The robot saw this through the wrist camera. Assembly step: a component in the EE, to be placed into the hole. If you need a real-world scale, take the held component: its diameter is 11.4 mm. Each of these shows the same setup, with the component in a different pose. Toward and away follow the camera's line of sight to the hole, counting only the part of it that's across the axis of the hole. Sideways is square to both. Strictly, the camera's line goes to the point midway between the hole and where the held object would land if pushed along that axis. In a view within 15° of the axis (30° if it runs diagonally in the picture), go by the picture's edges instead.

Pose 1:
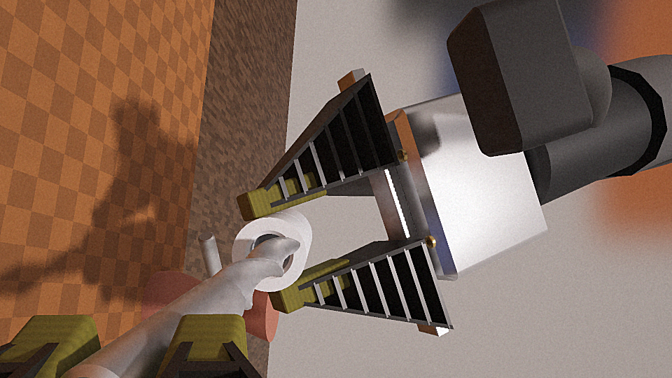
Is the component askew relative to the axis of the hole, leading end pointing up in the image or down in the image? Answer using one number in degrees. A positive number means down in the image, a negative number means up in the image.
-4

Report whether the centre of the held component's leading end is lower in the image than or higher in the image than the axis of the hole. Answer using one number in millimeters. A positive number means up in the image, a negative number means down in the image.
+2.3
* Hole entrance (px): (269, 254)

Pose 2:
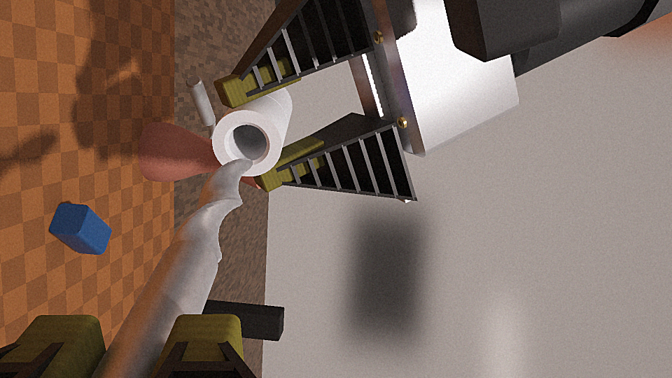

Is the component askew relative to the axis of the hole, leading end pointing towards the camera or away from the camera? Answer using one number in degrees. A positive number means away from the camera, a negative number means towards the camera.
0

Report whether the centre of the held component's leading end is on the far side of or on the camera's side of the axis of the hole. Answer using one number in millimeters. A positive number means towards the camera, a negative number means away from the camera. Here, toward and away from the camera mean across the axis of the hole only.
0.0
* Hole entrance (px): (247, 144)

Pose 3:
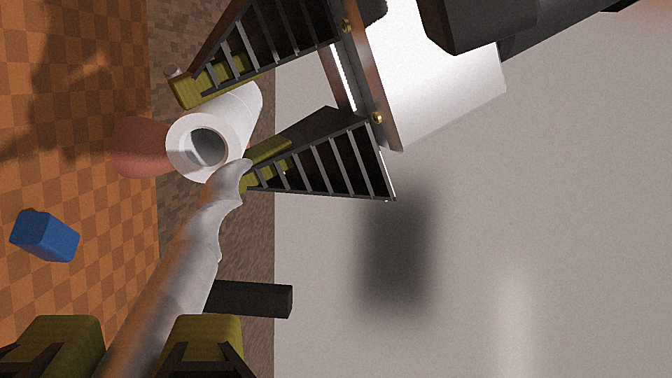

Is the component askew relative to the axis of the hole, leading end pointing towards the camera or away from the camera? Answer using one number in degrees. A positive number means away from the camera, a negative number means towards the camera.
+3
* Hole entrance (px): (203, 149)

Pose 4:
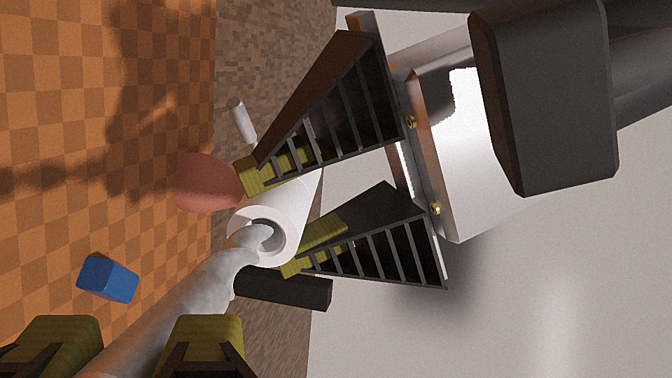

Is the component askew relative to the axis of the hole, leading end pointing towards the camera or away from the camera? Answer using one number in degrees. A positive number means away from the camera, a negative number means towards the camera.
+19

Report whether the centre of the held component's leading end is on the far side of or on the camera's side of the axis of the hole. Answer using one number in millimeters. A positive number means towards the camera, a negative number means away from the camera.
+2.9
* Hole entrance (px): (262, 237)

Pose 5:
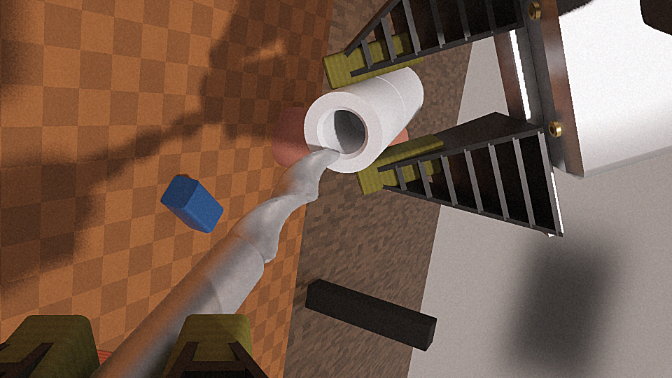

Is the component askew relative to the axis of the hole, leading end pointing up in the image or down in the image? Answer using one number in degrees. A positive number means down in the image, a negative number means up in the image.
-4

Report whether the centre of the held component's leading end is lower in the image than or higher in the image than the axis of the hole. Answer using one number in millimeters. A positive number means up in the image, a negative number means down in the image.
-7.7
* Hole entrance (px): (342, 133)

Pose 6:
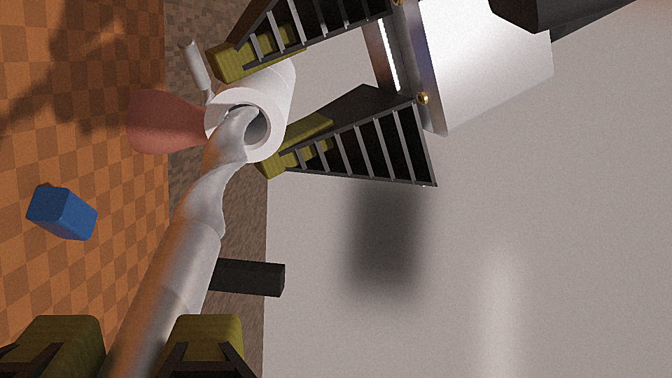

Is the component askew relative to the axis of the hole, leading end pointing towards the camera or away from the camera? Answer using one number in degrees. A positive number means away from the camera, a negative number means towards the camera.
-7

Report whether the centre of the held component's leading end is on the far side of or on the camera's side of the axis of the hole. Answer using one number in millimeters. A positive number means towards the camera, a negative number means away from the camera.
+4.1
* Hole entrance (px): (244, 126)

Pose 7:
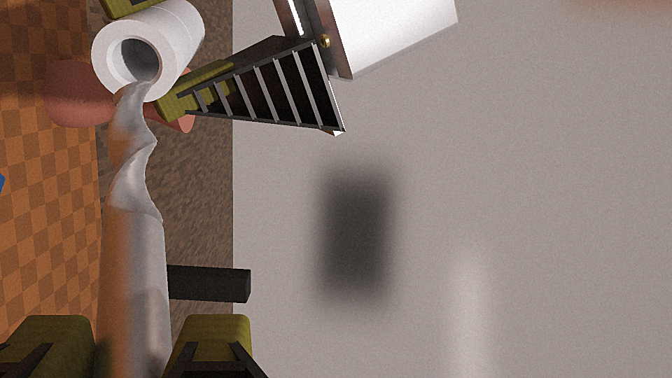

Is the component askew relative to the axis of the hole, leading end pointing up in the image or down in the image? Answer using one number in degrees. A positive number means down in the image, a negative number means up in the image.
-13

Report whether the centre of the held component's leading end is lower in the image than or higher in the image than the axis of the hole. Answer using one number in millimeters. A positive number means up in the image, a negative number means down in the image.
-4.6
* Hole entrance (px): (134, 62)
